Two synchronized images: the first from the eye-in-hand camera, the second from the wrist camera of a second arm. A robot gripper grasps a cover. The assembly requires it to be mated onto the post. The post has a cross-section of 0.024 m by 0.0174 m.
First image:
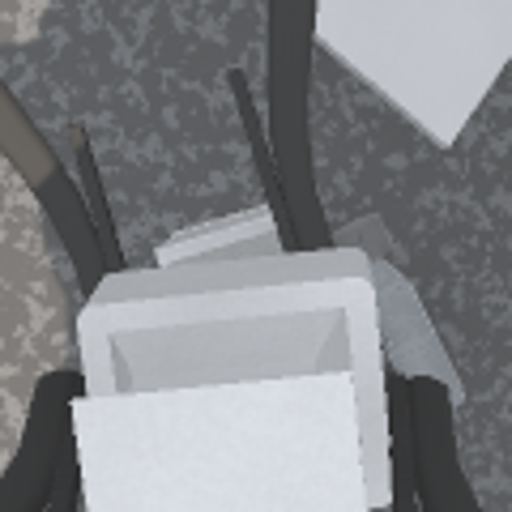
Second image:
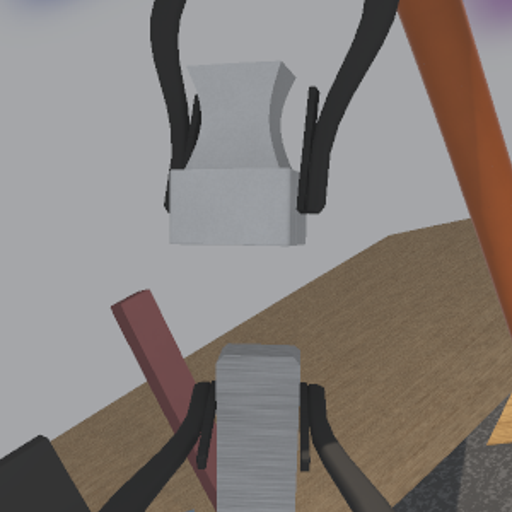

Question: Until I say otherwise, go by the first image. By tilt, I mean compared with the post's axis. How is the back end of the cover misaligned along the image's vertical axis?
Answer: Tilted down
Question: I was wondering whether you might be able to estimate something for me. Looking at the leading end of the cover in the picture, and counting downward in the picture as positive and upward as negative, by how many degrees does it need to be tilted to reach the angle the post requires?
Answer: +4.0°
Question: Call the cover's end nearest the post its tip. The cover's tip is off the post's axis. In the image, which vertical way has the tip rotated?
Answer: Up
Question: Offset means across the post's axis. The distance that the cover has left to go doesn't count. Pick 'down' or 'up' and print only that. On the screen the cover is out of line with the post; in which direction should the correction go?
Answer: down
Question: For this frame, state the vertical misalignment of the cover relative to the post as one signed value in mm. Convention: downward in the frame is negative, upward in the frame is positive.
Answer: +1.9 mm
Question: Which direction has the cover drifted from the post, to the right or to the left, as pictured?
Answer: It has drifted to the right.
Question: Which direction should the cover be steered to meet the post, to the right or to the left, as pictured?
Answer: It should be steered to the left.
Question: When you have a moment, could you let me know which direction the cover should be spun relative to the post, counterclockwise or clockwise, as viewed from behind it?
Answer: Counterclockwise
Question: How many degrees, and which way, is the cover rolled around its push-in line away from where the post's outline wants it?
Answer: 11.0° clockwise.
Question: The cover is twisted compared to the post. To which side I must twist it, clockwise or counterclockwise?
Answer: Counterclockwise
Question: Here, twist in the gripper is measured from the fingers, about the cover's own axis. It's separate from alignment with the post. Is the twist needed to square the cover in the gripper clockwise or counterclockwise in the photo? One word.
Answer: clockwise
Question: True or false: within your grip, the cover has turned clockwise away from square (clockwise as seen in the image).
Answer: False
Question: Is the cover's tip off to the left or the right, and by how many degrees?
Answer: The left, 1.5°
